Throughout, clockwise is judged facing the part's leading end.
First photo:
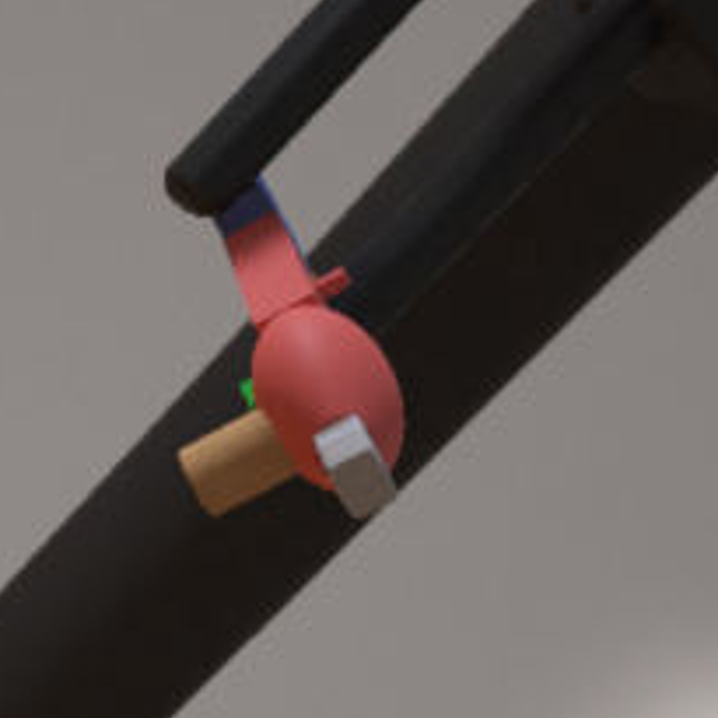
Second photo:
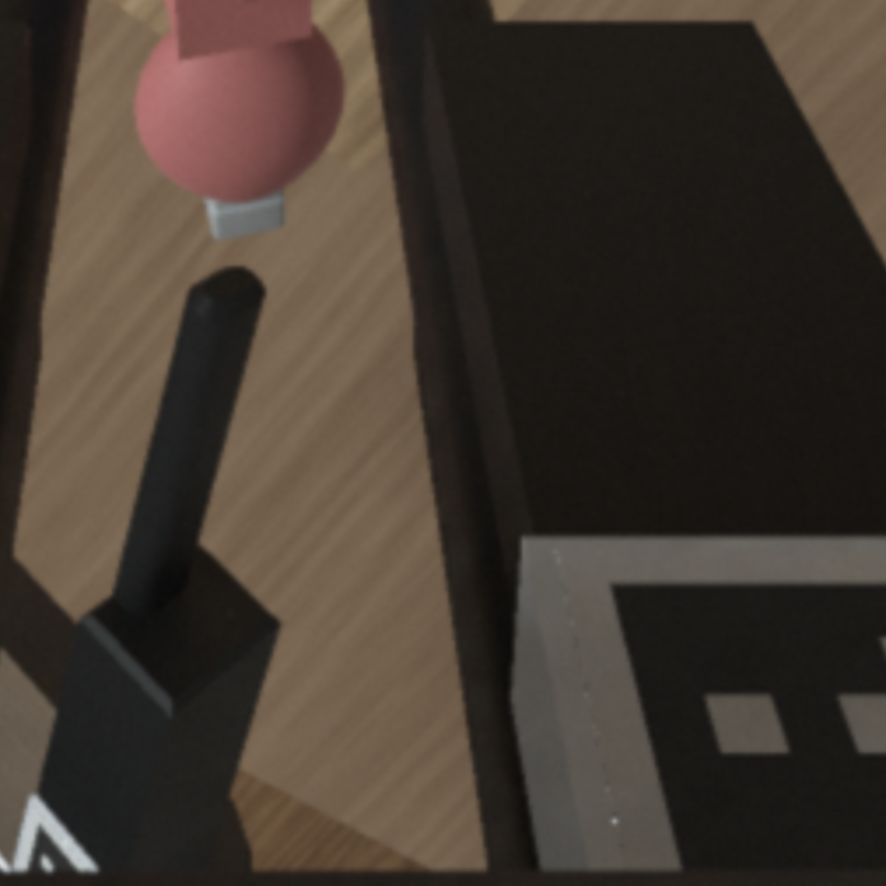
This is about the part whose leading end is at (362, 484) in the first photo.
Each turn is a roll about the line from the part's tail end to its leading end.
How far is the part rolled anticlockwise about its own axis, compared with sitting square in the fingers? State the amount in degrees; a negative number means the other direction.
-12

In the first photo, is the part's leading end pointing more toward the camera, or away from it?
toward

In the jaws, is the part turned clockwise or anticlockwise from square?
clockwise
